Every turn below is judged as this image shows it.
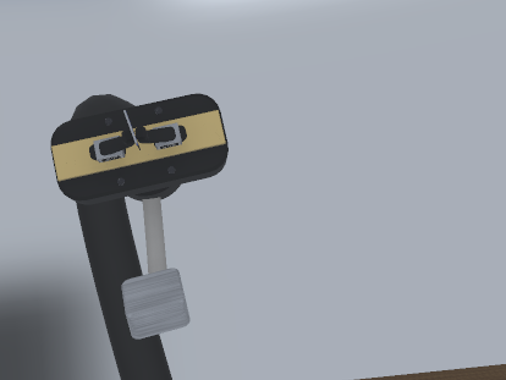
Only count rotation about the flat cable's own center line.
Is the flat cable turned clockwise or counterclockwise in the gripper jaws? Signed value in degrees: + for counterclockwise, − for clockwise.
8
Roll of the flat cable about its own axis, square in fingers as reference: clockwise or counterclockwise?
counterclockwise
